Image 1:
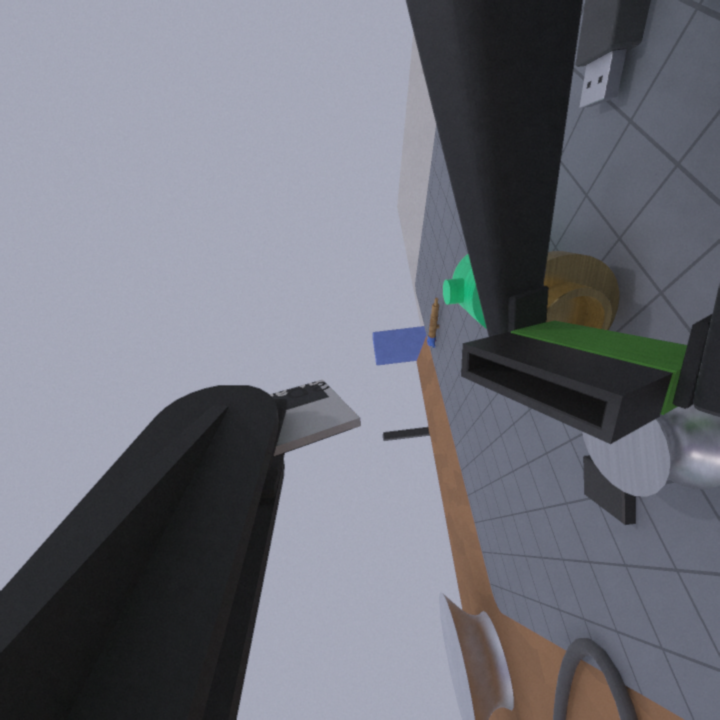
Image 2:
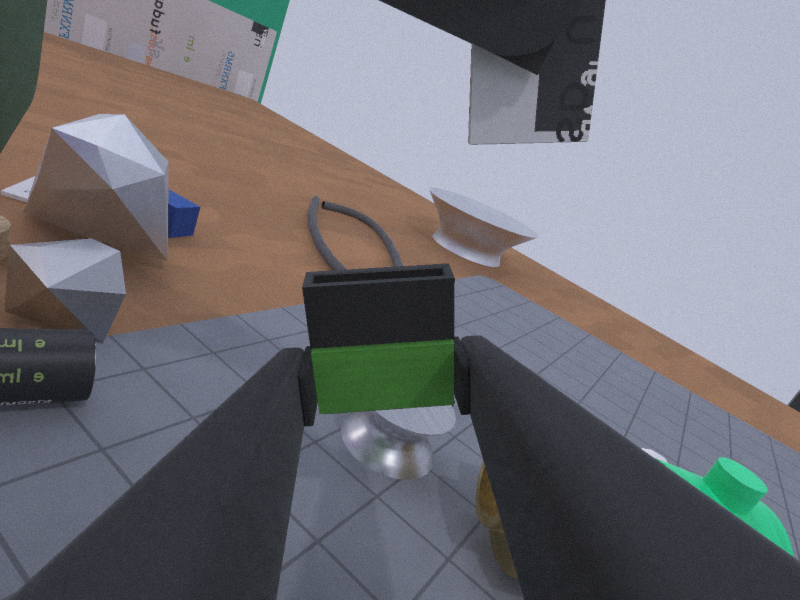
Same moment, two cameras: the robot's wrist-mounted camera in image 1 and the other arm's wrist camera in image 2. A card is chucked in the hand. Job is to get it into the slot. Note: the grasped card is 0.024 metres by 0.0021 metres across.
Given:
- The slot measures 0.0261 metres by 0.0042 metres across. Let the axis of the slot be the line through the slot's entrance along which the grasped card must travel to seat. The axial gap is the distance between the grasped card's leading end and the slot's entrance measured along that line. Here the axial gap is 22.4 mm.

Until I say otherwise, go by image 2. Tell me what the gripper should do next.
Swing the card's back end 3° towards the camera, pivoting on its leading end. Shift the card 0.0297 m left and 0.0153 m towards the camera. Then guide it straight in.

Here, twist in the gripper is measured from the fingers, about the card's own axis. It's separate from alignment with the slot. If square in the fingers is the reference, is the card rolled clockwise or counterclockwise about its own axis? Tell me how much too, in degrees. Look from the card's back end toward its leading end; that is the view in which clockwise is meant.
counterclockwise, 10°
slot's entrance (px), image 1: x=521, y=383
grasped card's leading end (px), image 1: x=339, y=399
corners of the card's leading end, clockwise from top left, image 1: x=323, y=379, x=360, y=417, x=361, y=425, x=324, y=385
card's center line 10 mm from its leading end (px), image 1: x=300, y=411
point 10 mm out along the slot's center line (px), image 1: x=480, y=398
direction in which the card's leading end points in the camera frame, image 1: [0.90, -0.24, 0.37]
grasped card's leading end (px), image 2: x=527, y=142
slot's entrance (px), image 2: x=378, y=274
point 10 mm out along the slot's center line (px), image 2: x=375, y=226
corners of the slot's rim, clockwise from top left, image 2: x=313, y=274, x=441, y=266, x=444, y=274, x=312, y=283
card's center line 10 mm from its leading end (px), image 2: x=532, y=89
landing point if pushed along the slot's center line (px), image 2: x=520, y=247
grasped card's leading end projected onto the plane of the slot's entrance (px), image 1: x=414, y=378

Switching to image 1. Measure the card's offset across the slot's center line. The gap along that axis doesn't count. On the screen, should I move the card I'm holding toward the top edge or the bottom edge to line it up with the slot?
bottom
